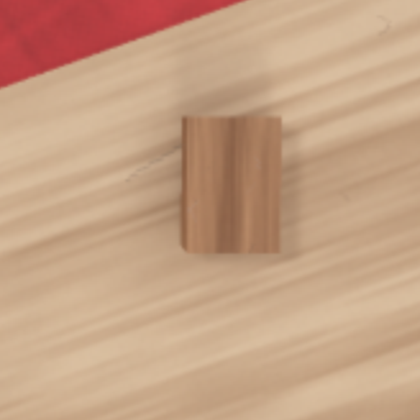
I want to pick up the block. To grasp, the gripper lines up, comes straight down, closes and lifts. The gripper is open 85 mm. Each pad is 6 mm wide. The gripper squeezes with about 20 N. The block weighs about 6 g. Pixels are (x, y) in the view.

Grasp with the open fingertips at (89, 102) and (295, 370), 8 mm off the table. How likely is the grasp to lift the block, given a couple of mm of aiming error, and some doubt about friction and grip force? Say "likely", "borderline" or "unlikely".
unlikely
